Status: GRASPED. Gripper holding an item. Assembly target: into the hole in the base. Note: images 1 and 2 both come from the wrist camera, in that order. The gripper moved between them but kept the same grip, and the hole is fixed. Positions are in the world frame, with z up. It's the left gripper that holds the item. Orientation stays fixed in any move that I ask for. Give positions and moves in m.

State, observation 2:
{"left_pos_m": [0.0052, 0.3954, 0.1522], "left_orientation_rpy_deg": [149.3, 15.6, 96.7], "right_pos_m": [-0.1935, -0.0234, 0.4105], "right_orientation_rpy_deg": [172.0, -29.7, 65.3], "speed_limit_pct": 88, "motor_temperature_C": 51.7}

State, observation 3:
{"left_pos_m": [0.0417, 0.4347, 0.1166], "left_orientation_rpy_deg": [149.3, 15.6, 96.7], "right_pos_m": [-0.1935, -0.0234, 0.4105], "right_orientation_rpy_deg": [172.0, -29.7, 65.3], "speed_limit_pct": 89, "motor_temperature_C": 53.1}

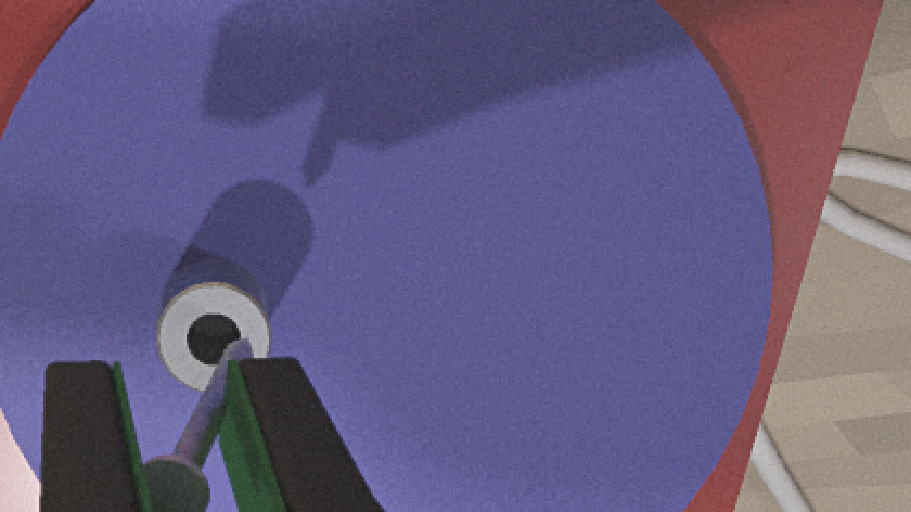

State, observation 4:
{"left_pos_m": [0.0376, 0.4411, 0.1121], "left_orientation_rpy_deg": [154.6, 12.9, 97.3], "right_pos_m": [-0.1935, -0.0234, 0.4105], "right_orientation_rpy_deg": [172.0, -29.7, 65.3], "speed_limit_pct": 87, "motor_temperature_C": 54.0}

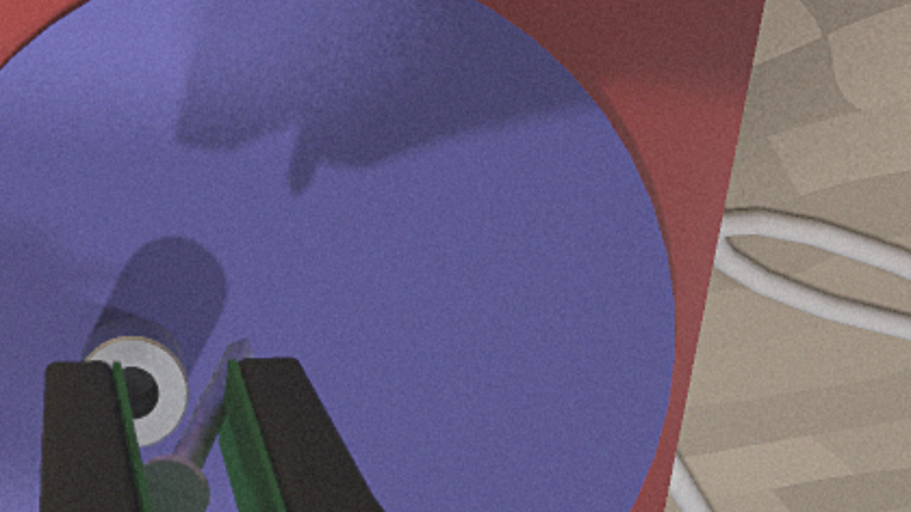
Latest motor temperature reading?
54.0 C
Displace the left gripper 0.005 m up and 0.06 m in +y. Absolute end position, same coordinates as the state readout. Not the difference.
[0.0376, 0.5011, 0.1171]
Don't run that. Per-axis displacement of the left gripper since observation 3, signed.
[-0.0041, 0.0064, -0.0045]
